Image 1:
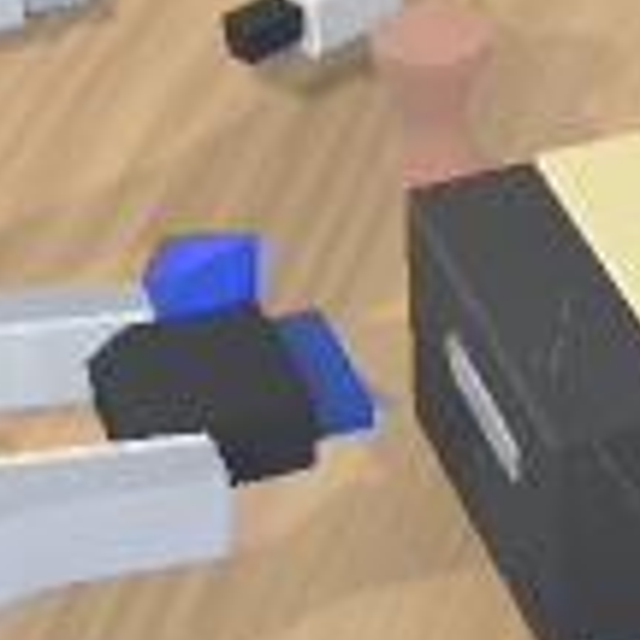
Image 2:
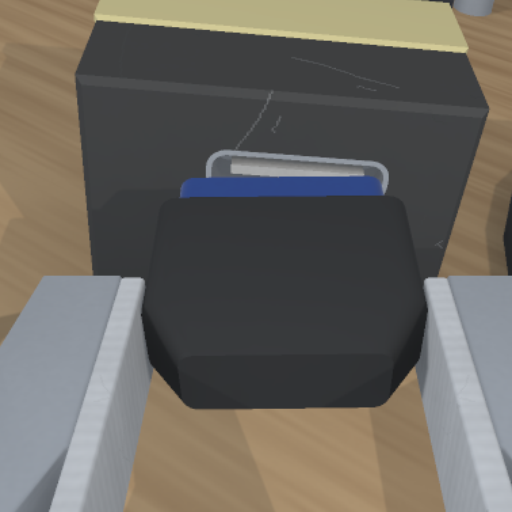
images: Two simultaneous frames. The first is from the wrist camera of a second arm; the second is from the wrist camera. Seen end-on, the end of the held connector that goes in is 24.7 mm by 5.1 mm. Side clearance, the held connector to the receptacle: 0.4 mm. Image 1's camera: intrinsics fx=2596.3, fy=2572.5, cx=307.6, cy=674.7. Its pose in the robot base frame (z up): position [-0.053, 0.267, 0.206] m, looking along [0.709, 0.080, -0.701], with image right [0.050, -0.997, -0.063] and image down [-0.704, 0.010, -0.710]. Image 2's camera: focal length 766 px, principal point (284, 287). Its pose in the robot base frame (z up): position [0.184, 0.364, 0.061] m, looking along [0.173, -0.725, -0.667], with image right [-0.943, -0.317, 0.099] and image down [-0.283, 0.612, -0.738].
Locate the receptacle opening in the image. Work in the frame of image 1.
(482, 405)
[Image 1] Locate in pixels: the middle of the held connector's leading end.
(345, 365)
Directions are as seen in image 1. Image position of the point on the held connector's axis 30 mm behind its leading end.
(112, 420)
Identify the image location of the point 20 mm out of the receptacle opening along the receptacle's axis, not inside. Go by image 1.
(332, 441)
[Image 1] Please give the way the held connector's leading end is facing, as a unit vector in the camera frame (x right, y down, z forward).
[0.96, -0.24, 0.16]
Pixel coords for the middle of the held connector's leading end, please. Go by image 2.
(281, 192)
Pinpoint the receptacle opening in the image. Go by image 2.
(297, 177)
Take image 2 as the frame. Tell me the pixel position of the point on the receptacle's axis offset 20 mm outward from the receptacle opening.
(302, 265)
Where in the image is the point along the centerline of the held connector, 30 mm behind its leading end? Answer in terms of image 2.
(285, 377)
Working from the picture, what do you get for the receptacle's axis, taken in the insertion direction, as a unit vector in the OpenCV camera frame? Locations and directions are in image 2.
[-0.02, -0.67, 0.74]
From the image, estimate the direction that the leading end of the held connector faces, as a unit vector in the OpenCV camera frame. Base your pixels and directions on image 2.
[-0.02, -0.67, 0.74]
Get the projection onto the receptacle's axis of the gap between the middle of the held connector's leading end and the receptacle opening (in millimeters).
16.8 mm
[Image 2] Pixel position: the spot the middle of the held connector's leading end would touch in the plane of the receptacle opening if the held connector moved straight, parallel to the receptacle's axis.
(280, 123)
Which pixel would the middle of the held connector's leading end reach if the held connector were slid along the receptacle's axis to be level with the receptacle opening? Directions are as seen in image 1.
(472, 336)
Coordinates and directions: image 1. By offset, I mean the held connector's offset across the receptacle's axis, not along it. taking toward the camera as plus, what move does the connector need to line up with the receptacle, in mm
-2.9 mm
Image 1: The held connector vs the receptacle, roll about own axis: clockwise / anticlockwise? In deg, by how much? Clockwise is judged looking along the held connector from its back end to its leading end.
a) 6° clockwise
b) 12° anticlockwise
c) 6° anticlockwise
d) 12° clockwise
c
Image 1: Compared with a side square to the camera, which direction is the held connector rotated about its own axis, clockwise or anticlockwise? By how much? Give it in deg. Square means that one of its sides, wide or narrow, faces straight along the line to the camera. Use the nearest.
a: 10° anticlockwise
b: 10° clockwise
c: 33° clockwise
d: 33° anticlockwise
c
